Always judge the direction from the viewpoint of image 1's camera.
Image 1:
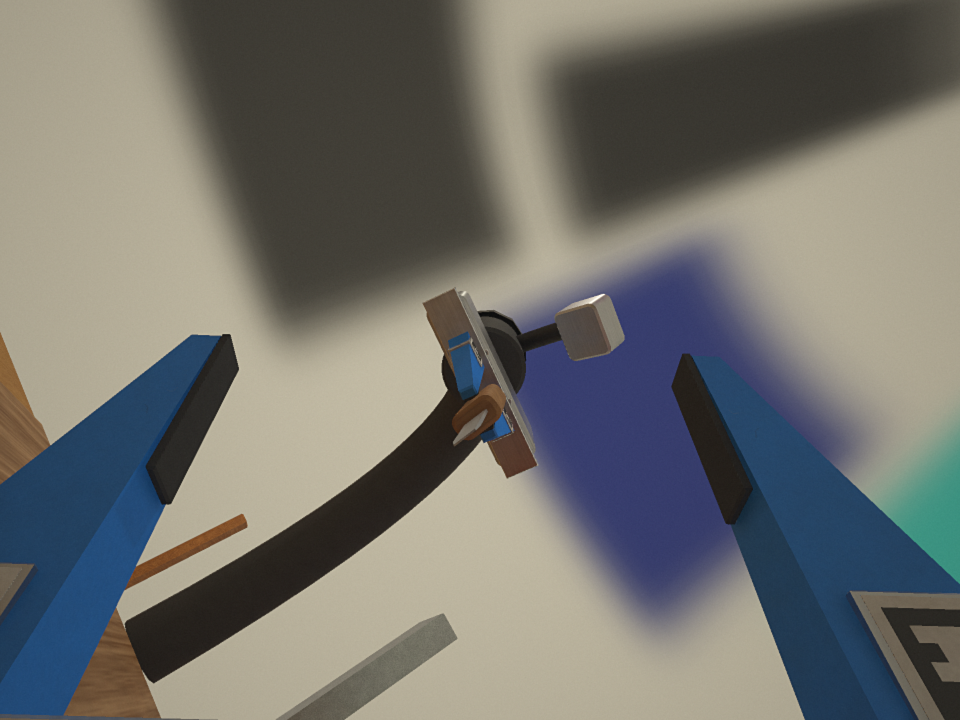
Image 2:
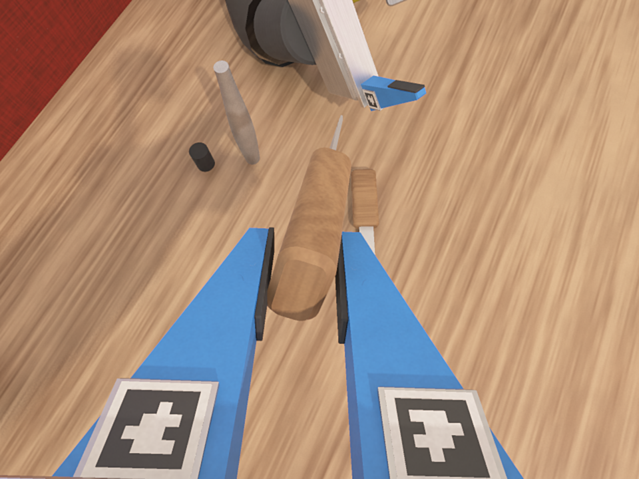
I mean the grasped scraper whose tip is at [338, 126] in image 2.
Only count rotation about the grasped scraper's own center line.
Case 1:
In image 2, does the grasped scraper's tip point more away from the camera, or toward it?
away
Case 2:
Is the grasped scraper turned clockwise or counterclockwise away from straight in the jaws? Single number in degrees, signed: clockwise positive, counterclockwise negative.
-13
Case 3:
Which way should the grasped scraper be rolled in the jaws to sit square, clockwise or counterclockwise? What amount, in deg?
13° clockwise
